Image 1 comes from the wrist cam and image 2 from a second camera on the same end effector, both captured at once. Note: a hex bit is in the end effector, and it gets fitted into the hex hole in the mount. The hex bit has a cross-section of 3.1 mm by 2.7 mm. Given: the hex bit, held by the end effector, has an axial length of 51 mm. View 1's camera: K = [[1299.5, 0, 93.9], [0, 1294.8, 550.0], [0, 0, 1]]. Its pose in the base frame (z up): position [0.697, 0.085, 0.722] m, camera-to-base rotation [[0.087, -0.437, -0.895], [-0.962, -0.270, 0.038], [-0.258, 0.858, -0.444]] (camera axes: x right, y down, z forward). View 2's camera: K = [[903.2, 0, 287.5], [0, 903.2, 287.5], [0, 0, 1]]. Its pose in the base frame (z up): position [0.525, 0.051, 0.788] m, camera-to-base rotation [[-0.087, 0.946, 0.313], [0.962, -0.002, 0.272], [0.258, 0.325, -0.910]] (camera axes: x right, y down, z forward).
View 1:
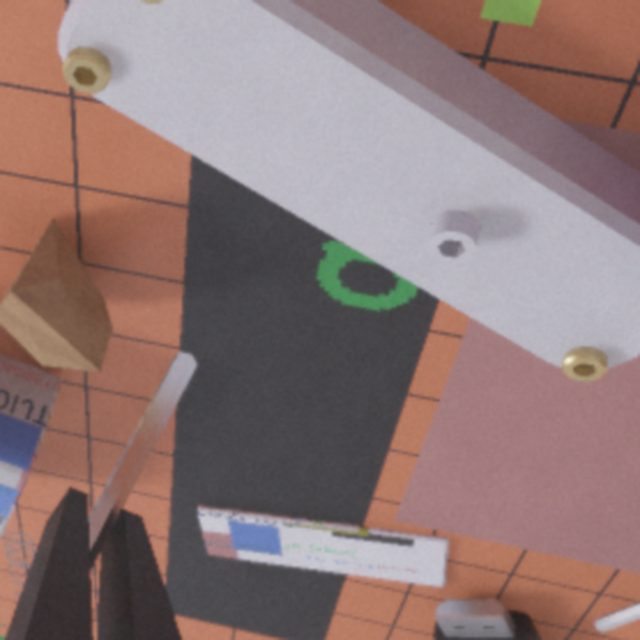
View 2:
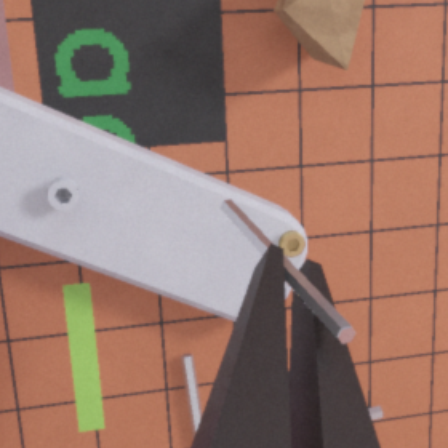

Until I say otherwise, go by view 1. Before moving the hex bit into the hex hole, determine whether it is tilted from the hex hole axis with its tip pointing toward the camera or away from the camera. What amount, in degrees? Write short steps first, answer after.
Tip at [185, 360]
20 mm back along its center line: [125, 475]
If it were straight, that would be at [146, 495]
The difference has a component of 11.7 px toward the camera
At about 4.34 px/mm, that's 11.7 / 4.34 = 2.7 mm
Its tail end leans asin(2.7 / 20) = 8° that way, so its tip points away from the camera
=> away, 8 degrees
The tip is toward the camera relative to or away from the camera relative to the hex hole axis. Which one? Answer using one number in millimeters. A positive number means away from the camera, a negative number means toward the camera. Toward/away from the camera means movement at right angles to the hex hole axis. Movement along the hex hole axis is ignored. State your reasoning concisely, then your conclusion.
View 1: tip at [185, 360], hex hole at [451, 248]
View 2: tip at [227, 206], hex hole at [63, 195]
Let g be the gap along the axis, d the offset away from view 1's camera, and s the offset to the right in view 1
s ≈ -29.2 mm
In view 1 it looks 17.0 mm out along the axis: 0.74 g + 0.67 d + 0.07 s = 17.0
In view 2 it looks 5.1 mm out along the axis: 0.23 g - 0.97 d - 0.04 s = 5.1
Solving: g = 24.2 mm, d = 1.7 mm
=> +1.7
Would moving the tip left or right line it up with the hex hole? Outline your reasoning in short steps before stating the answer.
Tip at [185, 360], hex hole at [451, 248]
Gap along the axis ≈ 24.4 mm
Pushed straight in, it lands at [227, 214]
Its miss has a component of 226.0 px left
Scale that way ≈ 7.75 px/mm
Offset = 226.0 / 7.75 = 29.2 mm
=> right
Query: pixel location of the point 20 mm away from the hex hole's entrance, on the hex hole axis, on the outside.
[429, 372]
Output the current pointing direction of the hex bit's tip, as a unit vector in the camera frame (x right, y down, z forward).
[0.39, -0.75, 0.54]
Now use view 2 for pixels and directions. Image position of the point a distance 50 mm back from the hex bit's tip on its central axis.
[344, 333]
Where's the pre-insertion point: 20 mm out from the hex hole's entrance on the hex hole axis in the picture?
[66, 221]
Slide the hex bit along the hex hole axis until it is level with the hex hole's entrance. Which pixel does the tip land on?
[204, 178]
